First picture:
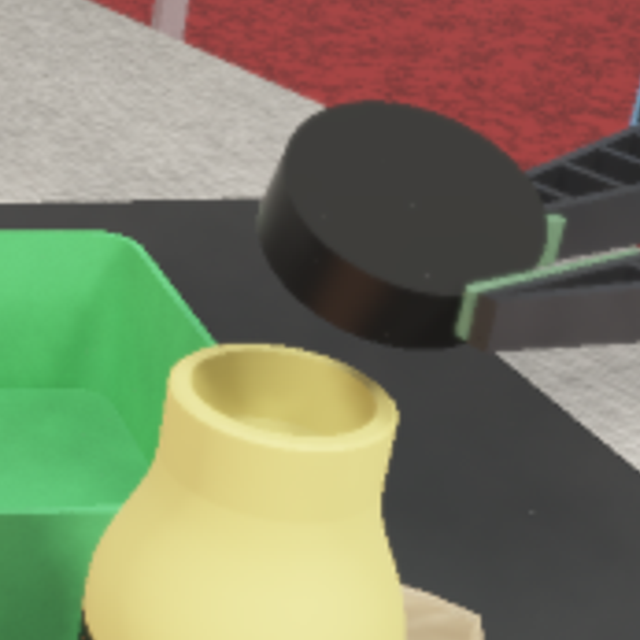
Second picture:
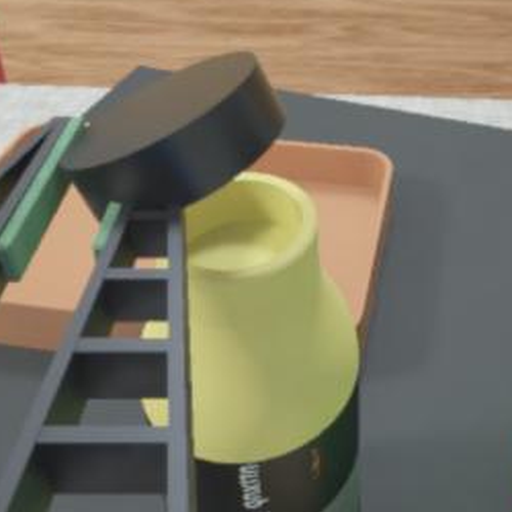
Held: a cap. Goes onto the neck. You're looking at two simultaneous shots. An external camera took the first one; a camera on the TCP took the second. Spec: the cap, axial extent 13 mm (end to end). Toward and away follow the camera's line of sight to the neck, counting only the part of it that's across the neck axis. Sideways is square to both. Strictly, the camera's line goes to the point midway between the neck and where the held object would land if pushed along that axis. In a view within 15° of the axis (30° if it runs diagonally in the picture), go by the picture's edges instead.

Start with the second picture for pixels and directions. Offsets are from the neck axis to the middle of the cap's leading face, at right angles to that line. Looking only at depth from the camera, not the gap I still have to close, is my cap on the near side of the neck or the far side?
It's on the near side.
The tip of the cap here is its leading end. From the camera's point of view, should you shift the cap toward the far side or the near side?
The far side
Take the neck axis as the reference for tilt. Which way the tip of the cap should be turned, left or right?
It should be turned to the left.
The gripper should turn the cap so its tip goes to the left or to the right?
So the tip goes to the left.
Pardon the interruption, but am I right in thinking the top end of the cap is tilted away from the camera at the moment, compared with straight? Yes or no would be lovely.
Yes
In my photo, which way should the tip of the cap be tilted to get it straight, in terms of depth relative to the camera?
Away from the camera
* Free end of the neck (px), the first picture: (282, 391)
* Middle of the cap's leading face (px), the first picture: (383, 249)
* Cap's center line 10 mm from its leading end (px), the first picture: (408, 205)
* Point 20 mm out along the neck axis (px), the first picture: (303, 276)
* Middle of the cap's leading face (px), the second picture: (192, 161)
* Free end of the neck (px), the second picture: (235, 221)
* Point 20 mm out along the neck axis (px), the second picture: (227, 146)
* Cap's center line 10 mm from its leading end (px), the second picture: (166, 117)
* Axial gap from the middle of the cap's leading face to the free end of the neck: 24.5 mm
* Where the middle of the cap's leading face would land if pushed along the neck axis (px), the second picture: (206, 258)
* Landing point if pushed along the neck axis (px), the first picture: (354, 390)
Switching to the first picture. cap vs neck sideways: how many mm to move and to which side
10.7 mm, left
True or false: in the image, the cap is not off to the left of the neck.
True
